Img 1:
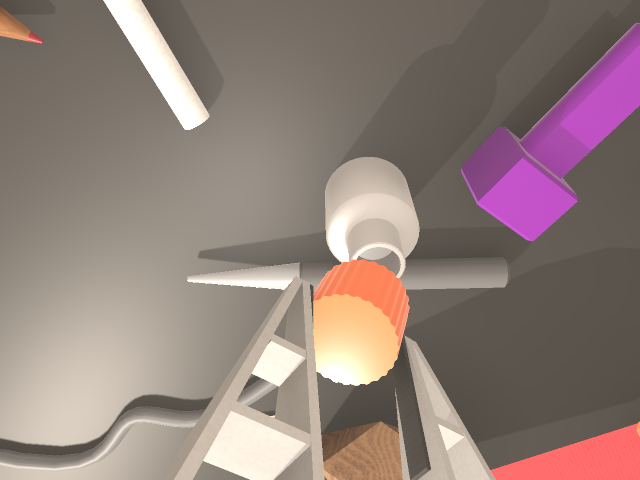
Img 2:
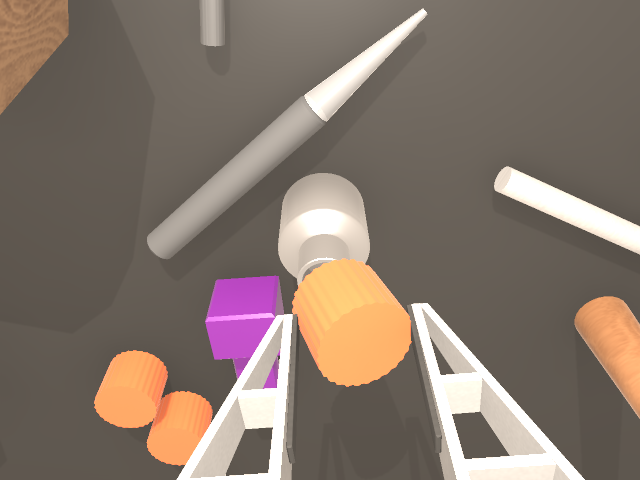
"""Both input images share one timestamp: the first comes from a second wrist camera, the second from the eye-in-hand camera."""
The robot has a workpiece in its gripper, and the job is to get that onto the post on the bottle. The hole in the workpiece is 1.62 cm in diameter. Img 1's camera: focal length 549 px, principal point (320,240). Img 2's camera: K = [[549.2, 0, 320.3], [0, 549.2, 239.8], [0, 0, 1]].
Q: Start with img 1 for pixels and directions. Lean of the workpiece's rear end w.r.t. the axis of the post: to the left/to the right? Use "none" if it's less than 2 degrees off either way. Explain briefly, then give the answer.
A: Leading end at (362,301)
10 mm back along its center line: (353,322)
If it were straight, that would be at (365,330)
The difference has a component of 10.7 px to the left
At about 4.55 px/mm, that's 10.7 / 4.55 = 2.4 mm
Its rear end leans asin(2.4 / 10) = 14° that way, so its leading end points to the right
Final answer: left
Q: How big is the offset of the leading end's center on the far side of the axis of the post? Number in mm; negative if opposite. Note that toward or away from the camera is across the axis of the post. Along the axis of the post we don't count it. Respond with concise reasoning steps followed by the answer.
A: Img 1: leading end at (362,301), post at (377,266)
Img 2: leading end at (336,298), post at (324,281)
Let g be the gap along the axis, d the offset away from img 1's camera, and s the offset to the right in img 1
s ≈ -4.7 mm
In img 1 it looks 7.8 mm out along the axis: 0.59 g + 0.81 d + 0.02 s = 7.8
In img 2 it looks 4.2 mm out along the axis: 0.59 g - 0.54 d + 0.6 s = 4.2
Solving: g = 12.5 mm, d = 0.6 mm
Final answer: 0.6
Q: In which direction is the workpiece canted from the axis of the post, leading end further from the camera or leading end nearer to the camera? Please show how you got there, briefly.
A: Leading end at (362,301)
10 mm back along its center line: (353,322)
If it were straight, that would be at (365,330)
The difference has a component of 7.5 px nearer to the camera
At about 3.42 px/mm, that's 7.5 / 3.42 = 2.2 mm
Its rear end leans asin(2.2 / 10) = 13° that way, so its leading end points further from the camera
Final answer: further
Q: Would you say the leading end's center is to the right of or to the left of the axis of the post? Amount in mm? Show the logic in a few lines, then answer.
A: Leading end at (362,301), post at (377,266)
Gap along the axis ≈ 12.4 mm
Pushed straight on, it lands at (359,270)
Its miss has a component of 18.6 px to the left
Scale that way ≈ 3.95 px/mm
Offset = 18.6 / 3.95 = 4.7 mm
Final answer: 4.7 mm left
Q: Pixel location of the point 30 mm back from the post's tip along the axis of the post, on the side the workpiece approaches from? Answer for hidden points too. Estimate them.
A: (390,350)
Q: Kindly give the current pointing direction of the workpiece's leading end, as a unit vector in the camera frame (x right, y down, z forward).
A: [0.26, -0.36, 0.89]
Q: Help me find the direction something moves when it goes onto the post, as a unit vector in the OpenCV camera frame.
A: [0.00, -0.54, 0.84]
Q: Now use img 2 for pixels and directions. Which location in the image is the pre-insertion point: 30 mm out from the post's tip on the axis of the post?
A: (326,365)
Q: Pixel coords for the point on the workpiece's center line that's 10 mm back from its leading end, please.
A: (352,324)
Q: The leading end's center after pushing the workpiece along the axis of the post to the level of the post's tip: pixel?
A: (334,268)
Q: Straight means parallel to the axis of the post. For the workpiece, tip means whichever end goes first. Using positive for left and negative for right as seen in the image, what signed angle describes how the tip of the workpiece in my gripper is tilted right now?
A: 19°
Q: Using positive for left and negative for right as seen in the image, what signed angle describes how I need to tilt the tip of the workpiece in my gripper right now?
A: -19°
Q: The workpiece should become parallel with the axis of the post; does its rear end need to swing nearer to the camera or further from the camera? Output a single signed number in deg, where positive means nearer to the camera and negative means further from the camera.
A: -1
